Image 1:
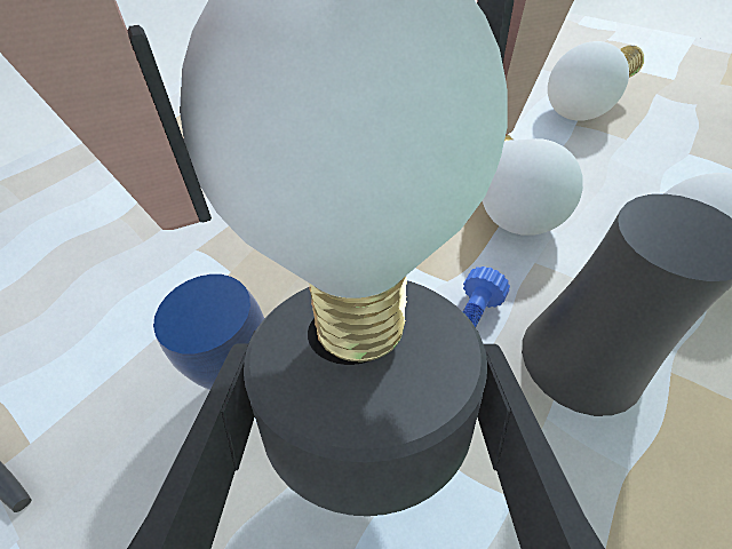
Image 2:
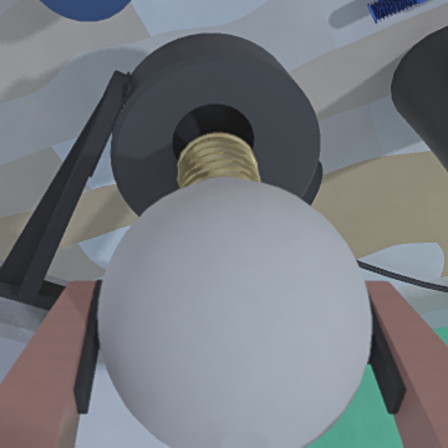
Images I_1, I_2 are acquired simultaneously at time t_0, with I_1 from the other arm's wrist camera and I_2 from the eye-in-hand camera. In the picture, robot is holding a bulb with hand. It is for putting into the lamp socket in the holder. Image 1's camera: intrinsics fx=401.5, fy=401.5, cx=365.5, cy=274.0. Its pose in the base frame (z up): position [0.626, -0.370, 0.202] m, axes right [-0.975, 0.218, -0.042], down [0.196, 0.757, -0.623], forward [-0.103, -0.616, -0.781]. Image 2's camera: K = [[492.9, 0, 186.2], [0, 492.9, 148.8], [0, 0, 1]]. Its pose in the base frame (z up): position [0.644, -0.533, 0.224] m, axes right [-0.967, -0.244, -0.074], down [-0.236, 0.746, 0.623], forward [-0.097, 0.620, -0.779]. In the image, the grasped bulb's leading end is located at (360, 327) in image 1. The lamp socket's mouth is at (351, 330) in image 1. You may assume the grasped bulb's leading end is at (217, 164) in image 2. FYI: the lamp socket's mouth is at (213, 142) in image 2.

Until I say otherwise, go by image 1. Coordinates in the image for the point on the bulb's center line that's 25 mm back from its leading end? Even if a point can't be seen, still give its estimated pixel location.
(356, 263)
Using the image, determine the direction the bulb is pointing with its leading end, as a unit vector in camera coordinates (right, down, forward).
[0.04, 0.73, 0.68]
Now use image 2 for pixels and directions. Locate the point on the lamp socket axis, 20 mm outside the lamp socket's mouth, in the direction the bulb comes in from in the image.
(220, 171)
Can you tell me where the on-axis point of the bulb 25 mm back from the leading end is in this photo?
(221, 212)
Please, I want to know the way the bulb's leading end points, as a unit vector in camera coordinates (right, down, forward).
[0.00, -0.52, 0.86]
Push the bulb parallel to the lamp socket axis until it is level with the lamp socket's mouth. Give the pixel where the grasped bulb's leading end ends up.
(215, 157)
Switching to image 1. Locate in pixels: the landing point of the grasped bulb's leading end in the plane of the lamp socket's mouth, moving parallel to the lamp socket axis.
(361, 341)
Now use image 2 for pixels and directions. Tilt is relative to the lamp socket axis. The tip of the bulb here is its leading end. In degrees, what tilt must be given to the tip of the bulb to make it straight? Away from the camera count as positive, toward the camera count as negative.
+3.9°
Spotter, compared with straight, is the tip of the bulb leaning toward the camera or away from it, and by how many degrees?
Toward the camera, 3.9°
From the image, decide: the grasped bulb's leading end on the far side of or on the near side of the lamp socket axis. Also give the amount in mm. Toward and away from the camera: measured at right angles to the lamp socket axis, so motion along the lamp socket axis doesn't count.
5.5 mm to the far side
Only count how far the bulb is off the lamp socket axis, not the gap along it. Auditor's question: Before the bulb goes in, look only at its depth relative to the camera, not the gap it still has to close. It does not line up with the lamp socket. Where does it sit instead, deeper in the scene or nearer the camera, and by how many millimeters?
Deeper in the scene, 5.5 mm
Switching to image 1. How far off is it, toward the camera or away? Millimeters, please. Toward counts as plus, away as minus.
+4.7 mm
